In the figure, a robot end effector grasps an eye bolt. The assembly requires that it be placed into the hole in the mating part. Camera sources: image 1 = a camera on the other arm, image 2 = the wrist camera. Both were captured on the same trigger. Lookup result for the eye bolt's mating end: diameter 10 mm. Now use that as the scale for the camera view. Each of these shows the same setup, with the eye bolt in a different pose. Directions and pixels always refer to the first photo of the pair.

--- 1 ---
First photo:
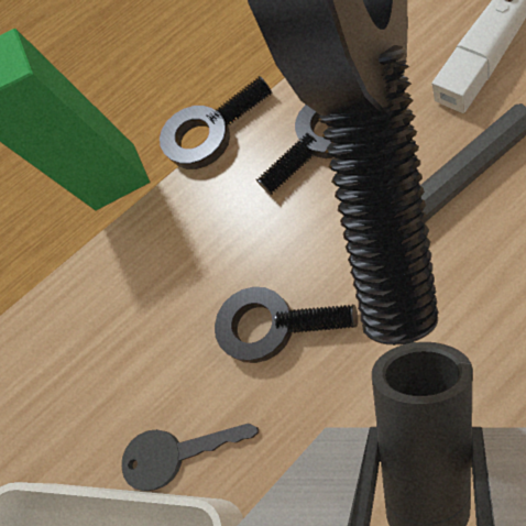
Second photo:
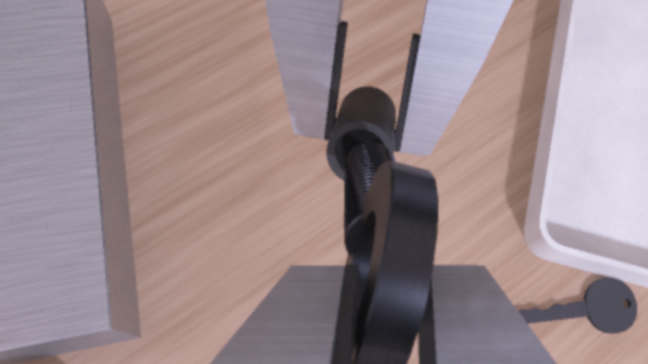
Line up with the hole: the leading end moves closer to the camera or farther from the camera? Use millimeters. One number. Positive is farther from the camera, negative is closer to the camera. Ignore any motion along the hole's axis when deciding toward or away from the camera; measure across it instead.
+1

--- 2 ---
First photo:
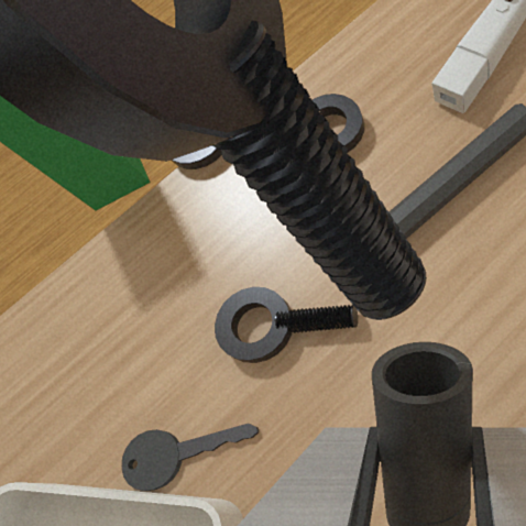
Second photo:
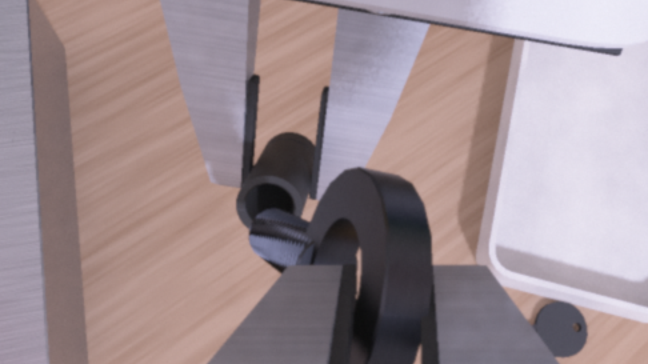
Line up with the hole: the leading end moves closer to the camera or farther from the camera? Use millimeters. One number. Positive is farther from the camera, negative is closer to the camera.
+1

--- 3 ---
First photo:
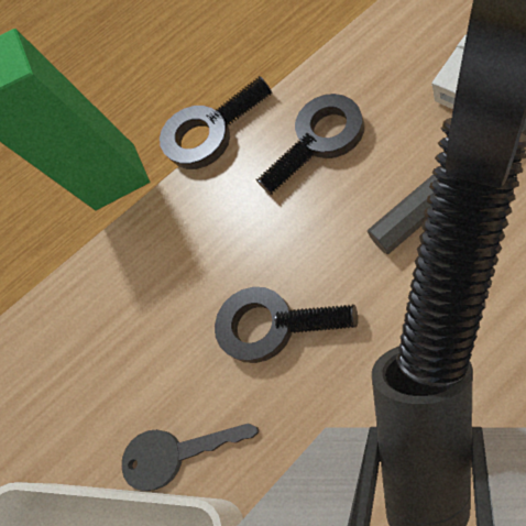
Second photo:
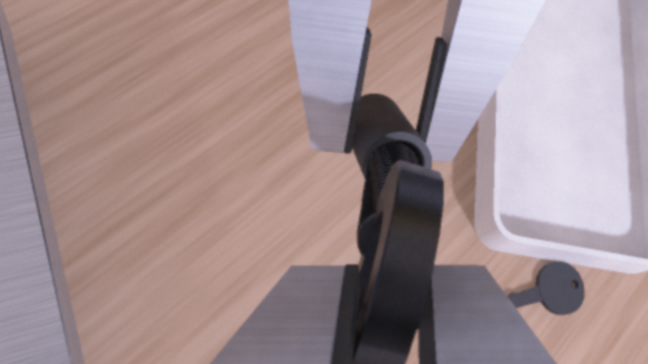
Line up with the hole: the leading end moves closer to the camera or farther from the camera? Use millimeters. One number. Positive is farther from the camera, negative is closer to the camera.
+1
